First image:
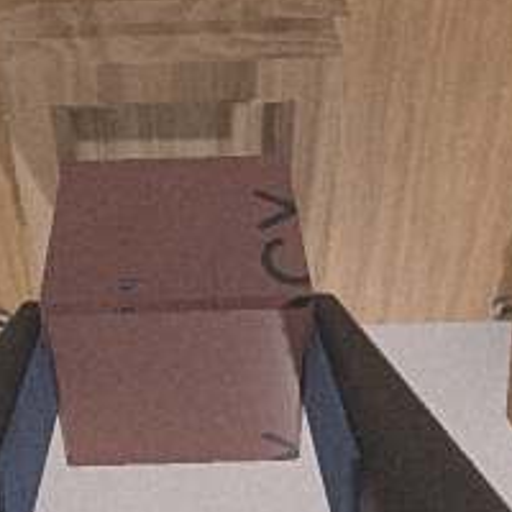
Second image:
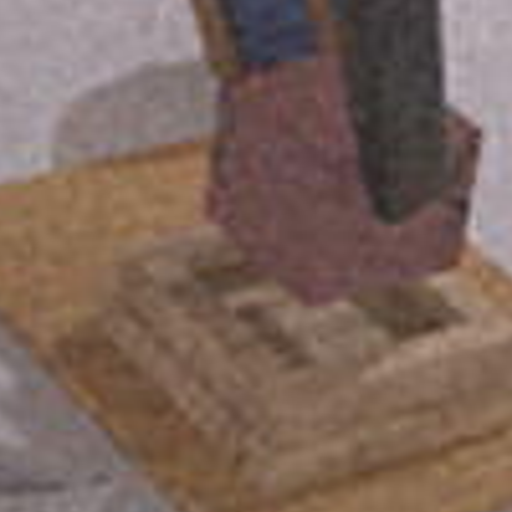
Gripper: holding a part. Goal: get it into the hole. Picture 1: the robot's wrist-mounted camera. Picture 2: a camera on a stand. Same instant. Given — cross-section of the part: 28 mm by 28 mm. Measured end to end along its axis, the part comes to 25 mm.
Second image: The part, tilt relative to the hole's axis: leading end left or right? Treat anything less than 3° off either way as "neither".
neither
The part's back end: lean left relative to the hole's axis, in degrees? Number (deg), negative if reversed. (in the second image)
0
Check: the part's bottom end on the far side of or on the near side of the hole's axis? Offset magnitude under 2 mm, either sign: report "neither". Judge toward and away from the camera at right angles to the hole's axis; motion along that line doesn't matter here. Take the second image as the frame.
neither
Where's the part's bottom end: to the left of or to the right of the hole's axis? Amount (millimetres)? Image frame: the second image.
0.2 mm right
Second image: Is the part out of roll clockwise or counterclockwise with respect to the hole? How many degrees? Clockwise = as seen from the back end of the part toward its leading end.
0°
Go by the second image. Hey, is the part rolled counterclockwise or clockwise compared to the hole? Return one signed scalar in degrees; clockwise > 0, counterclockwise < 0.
0
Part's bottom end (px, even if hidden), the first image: (177, 235)
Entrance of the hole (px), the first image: (176, 196)
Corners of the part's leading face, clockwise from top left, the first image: (70, 162), (277, 155), (270, 299), (89, 305)
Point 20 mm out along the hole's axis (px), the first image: (177, 301)
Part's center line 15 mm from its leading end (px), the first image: (178, 321)
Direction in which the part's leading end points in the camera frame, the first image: [-0.01, -0.56, 0.83]
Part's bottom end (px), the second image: (329, 245)
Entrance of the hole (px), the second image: (321, 289)
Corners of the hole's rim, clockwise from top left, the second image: (191, 261), (345, 222), (453, 318), (296, 361)
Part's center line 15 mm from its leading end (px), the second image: (342, 159)
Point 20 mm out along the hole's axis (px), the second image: (339, 177)
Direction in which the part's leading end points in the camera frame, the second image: [-0.10, 0.86, 0.50]
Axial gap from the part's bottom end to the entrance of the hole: 8.0 mm
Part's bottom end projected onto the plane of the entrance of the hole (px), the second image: (323, 289)
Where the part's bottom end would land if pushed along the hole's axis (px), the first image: (176, 197)
